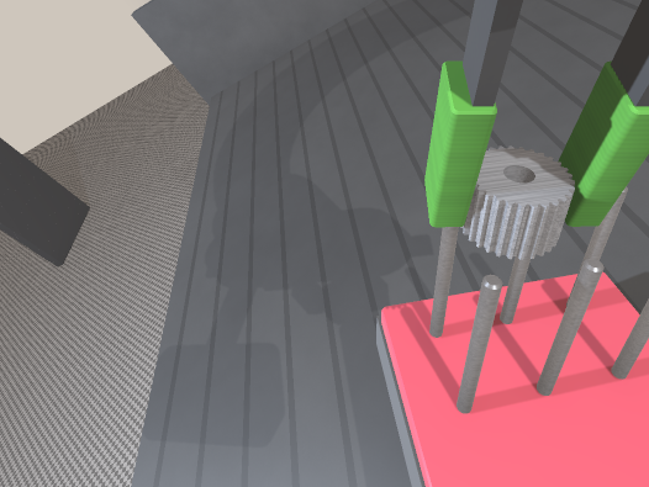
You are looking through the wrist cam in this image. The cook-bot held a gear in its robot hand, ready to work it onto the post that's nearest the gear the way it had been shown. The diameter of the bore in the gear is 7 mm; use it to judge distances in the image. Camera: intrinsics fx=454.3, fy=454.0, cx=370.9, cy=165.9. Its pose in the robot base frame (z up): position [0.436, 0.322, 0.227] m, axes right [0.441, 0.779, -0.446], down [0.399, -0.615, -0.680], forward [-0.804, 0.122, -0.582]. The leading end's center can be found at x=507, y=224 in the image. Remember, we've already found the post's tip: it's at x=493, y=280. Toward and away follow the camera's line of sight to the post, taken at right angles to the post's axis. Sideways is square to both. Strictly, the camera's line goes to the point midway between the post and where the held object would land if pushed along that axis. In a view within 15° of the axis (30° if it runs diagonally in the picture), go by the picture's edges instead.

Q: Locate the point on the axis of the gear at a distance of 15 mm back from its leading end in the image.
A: x=519, y=174

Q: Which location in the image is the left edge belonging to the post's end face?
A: x=486, y=278

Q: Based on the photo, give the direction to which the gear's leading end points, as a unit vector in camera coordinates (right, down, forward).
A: [0.00, 0.82, 0.57]

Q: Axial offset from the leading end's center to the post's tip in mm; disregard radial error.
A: 20.1 mm

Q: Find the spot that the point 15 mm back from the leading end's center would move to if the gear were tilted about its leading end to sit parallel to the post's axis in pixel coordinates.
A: x=519, y=174

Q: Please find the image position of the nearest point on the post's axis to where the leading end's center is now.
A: x=505, y=223

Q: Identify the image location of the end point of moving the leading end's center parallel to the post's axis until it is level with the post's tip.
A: x=494, y=280

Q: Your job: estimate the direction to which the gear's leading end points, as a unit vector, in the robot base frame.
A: [-0.13, -0.44, -0.89]

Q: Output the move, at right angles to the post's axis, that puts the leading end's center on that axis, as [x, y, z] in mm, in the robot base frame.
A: [-0.3, -0.3, 0.2]

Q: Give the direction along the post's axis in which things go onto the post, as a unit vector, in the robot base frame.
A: [-0.13, -0.44, -0.89]
